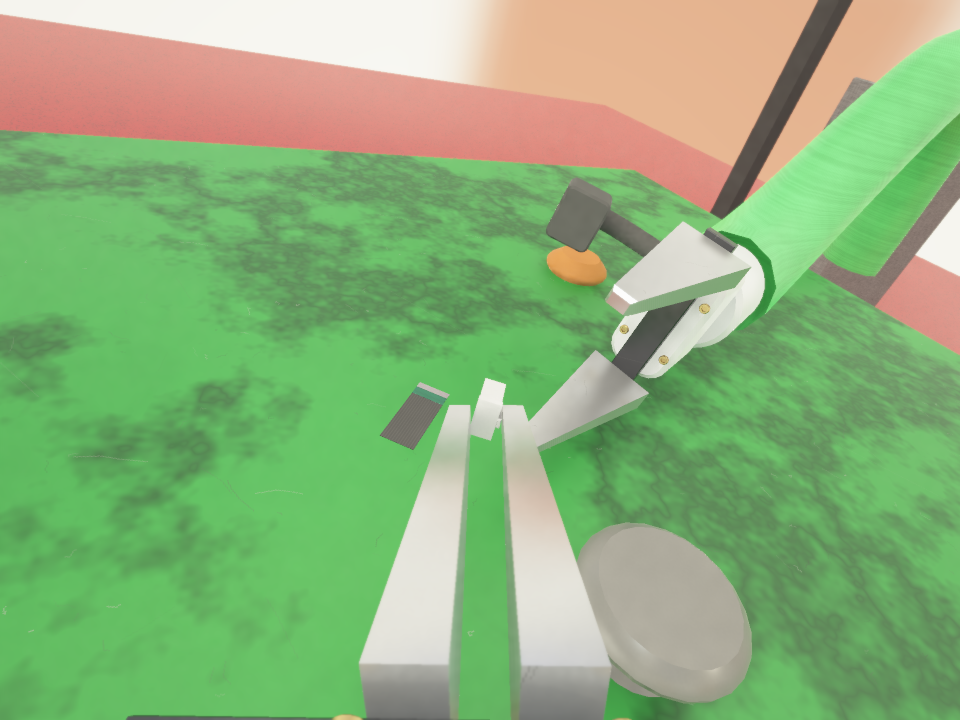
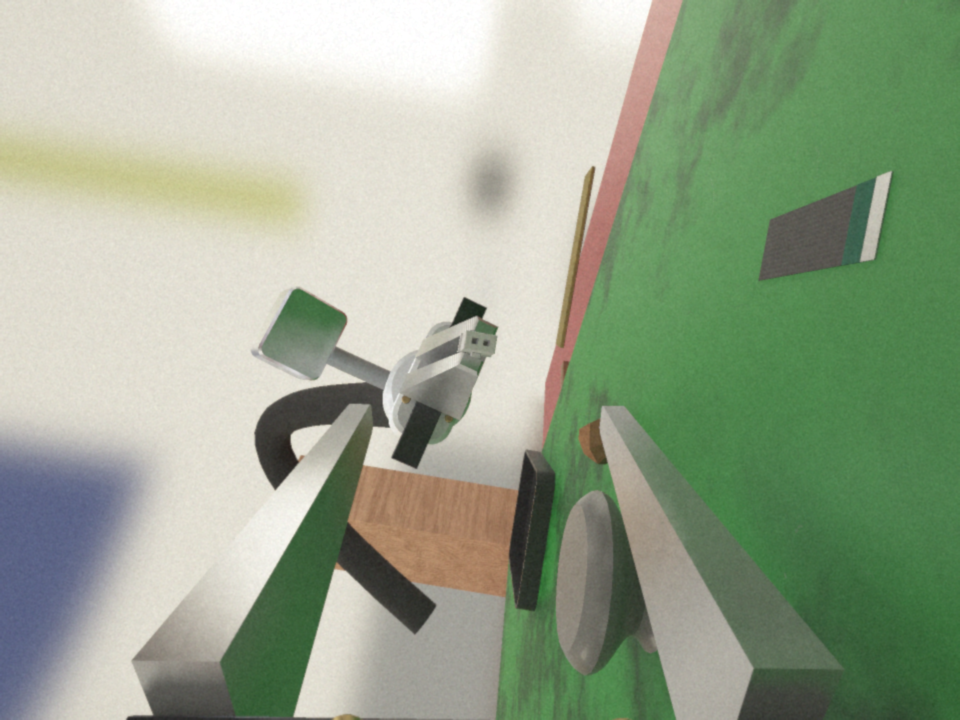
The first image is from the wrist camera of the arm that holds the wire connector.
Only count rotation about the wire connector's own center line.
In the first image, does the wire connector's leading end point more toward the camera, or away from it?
Away
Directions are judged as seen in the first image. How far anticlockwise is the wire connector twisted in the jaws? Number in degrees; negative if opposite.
-15
